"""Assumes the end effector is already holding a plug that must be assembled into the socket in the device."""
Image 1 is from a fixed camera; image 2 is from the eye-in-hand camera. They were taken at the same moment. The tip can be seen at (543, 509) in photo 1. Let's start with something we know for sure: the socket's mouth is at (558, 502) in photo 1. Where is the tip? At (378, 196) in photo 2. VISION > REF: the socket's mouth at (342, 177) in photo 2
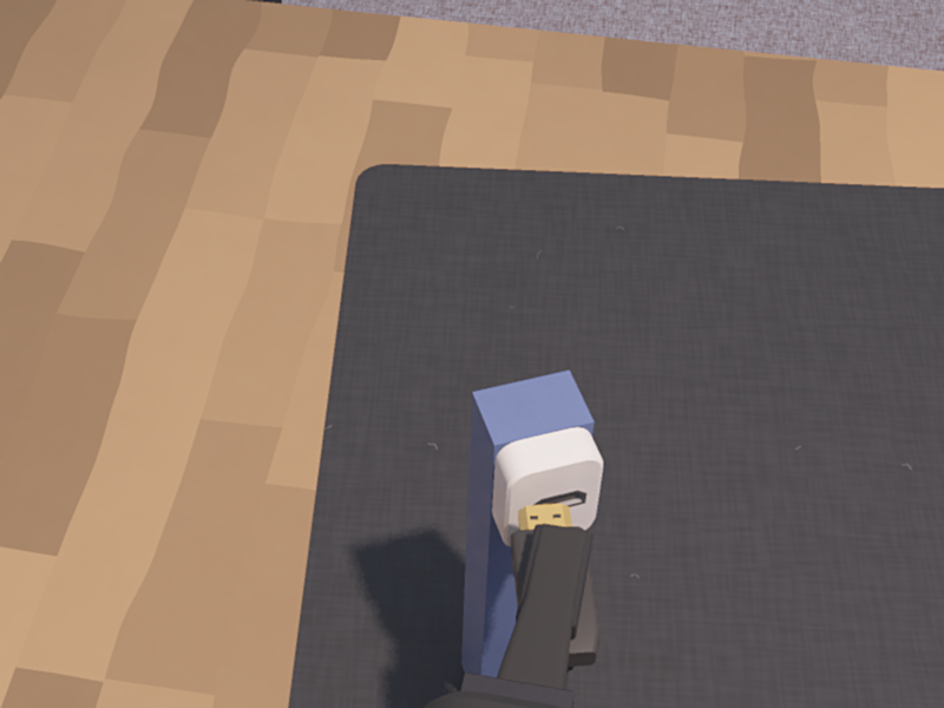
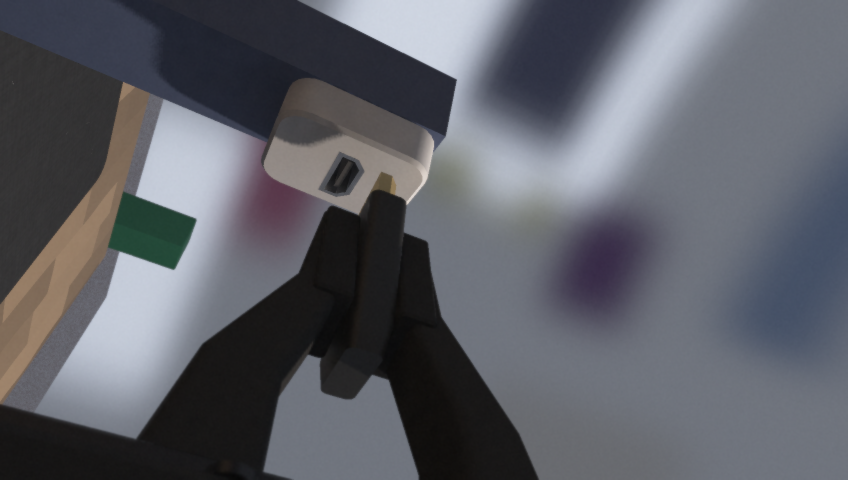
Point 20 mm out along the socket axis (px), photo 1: (583, 559)
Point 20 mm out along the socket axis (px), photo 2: (321, 246)
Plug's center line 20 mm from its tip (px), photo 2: (368, 260)
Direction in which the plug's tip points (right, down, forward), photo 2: [0.05, -0.70, 0.71]
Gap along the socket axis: 6.4 mm
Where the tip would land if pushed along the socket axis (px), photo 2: (384, 174)
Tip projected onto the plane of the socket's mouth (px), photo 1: (535, 491)

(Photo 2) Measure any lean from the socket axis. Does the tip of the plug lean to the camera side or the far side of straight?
It leans to the far side, by 12.9°.

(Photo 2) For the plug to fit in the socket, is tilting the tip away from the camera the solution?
No

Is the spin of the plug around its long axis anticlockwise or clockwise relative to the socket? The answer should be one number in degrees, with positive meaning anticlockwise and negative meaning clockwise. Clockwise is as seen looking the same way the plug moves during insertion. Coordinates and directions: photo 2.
2.0

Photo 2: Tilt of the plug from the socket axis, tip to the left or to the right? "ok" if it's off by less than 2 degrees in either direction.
Left

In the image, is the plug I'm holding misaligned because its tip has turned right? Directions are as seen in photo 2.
No

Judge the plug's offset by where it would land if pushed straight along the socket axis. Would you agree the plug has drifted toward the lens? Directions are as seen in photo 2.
Yes

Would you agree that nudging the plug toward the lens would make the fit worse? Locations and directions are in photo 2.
Yes

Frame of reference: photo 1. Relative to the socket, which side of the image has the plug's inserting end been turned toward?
Right

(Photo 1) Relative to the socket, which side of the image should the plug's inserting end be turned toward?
Left

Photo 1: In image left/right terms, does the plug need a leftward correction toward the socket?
No

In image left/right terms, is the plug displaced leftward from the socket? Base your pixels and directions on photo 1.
Yes
